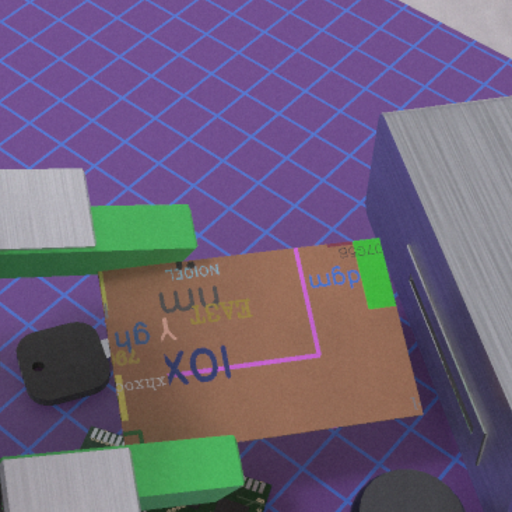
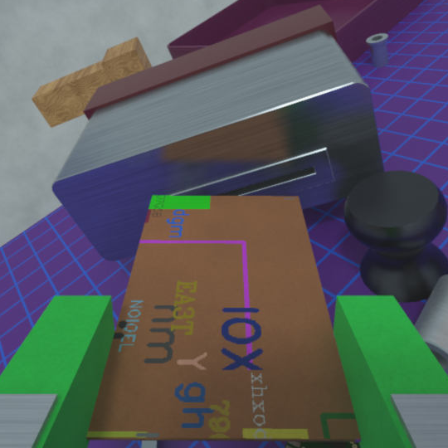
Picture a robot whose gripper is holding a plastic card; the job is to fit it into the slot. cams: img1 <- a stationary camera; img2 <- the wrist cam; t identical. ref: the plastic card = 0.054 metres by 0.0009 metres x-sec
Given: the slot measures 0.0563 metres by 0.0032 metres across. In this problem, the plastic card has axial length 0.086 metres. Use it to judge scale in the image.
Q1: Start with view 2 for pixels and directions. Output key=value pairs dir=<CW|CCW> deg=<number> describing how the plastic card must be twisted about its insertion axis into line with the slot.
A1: dir=CCW deg=20
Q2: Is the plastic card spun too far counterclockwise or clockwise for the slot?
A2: Clockwise
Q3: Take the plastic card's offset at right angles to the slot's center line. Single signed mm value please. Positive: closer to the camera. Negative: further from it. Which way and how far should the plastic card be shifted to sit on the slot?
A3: -5.8
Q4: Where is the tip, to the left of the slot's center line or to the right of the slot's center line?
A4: left
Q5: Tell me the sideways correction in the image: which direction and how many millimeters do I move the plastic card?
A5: Right, 7.8 mm
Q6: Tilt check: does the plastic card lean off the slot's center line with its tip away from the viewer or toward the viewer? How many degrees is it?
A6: away, 3°
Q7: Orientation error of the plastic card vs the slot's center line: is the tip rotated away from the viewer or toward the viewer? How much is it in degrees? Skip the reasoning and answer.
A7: away, 3°
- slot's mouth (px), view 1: [439, 350]
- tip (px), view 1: [400, 324]
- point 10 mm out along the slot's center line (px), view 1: [407, 355]
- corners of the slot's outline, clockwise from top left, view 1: [410, 273], [473, 427], [471, 433], [409, 280]
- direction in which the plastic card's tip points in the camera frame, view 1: [0.97, -0.09, 0.22]
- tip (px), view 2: [225, 196]
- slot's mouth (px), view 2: [245, 190]
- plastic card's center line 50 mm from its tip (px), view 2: [224, 299]
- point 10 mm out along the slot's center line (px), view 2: [246, 205]
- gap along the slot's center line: 11.2 mm
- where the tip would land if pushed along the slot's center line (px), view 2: [225, 179]
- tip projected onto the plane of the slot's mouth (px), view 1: [436, 318]
